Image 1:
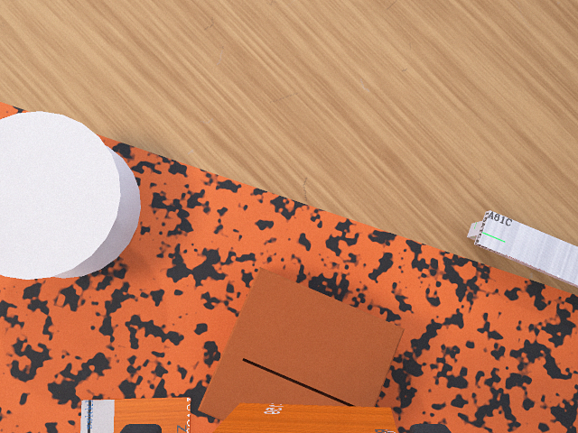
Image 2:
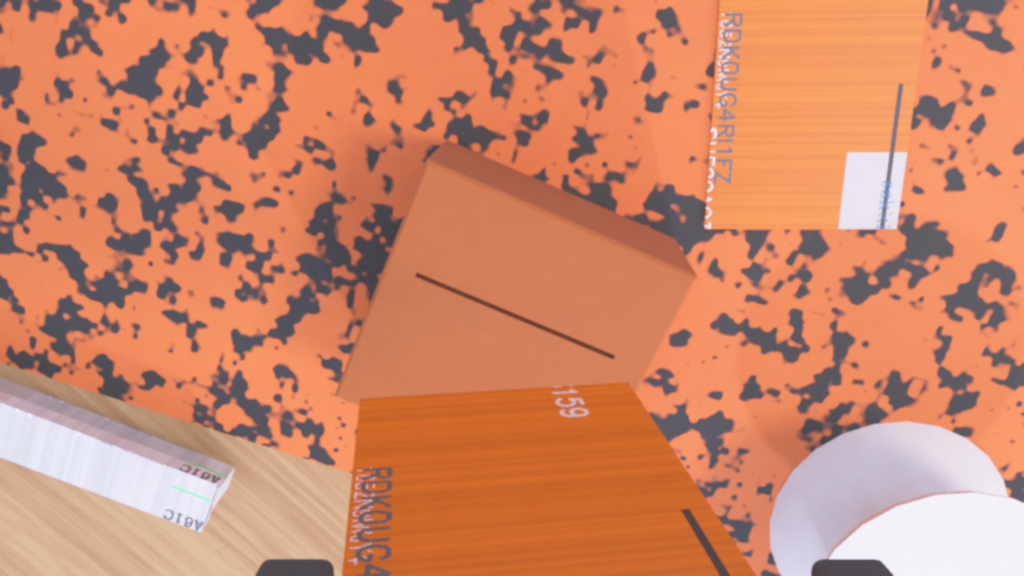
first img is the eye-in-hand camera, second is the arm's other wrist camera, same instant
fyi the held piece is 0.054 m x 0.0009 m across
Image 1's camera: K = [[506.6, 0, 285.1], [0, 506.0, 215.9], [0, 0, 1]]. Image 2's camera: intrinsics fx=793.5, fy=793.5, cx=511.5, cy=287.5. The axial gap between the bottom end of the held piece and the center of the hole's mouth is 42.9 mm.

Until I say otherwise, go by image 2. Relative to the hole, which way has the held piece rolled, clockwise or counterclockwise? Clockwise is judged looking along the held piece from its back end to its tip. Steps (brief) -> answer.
Across its tip, its midline runs from (367, 399) to (621, 384)
Matched to the hole, that would run from (375, 351) to (609, 429)
So it's rolled about 23° counterclockwise
Answer: counterclockwise
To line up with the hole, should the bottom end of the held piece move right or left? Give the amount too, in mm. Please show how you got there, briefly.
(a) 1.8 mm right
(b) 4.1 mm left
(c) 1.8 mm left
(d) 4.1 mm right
Tip at (496, 391), hole at (516, 316)
Gap along the axis ≈ 42.9 mm
Pushed straight in, it lands at (508, 319)
Its miss has a component of 7.1 px left
Scale that way ≈ 3.97 px/mm
Offset = 7.1 / 3.97 = 1.8 mm
Answer: a
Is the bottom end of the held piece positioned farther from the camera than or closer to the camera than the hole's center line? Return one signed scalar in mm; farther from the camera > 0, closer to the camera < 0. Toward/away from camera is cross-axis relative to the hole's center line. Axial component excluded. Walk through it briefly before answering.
Image 2: tip at (496, 391), hole at (516, 316)
Image 1: tip at (313, 406), hole at (299, 383)
Let g be the gap along the axis, d the offset away from image 2's camera, and s the offset to the right in image 2
s ≈ -1.8 mm
In image 2 it looks 15.5 mm out along the axis: 0.34 g + 0.94 d + 0.01 s = 15.5
In image 1 it looks 9.1 mm out along the axis: 0.21 g - 0.86 d - 0.46 s = 9.1
Solving: g = 43.1 mm, d = 0.9 mm
Answer: 0.9
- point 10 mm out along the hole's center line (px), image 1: (301, 388)
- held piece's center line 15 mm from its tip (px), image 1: (310, 417)
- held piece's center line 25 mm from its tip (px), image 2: (514, 454)
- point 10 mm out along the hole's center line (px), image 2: (514, 330)
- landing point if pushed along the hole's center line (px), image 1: (303, 381)
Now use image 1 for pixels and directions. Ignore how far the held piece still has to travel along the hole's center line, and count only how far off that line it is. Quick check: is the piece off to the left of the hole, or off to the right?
It's off to the right.
